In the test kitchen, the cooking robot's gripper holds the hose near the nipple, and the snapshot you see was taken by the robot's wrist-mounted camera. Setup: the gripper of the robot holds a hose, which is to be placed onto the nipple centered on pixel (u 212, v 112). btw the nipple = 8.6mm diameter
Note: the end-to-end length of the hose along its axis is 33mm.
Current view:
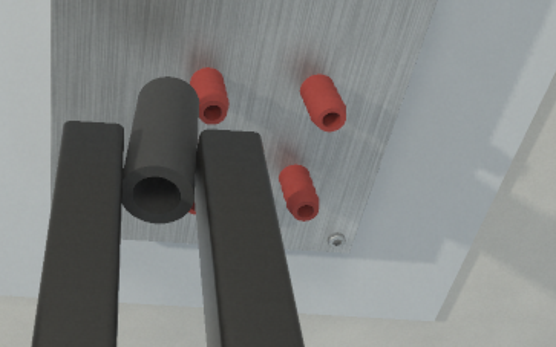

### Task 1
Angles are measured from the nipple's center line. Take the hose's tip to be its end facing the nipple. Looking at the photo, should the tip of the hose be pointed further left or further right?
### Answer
It should be pointed further left.
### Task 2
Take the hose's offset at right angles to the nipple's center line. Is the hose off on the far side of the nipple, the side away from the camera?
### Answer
No
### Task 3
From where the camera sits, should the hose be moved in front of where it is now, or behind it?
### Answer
behind
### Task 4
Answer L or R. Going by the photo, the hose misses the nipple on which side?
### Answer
L
